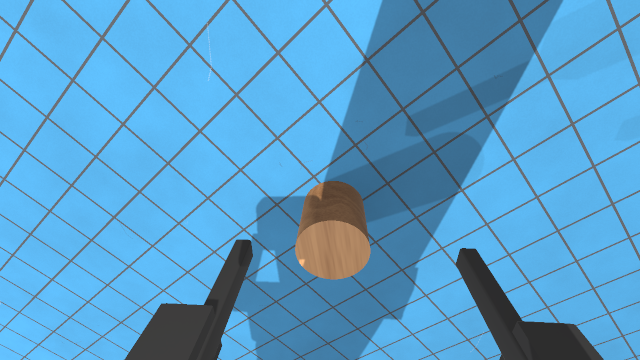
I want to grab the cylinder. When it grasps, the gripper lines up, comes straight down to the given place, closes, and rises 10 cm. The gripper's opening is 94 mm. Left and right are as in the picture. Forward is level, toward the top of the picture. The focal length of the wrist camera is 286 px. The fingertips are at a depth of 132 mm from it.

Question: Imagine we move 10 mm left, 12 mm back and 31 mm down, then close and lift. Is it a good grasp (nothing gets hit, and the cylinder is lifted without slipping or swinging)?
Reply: Yes.

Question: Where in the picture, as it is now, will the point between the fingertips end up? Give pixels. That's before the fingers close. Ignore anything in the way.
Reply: [332, 231]
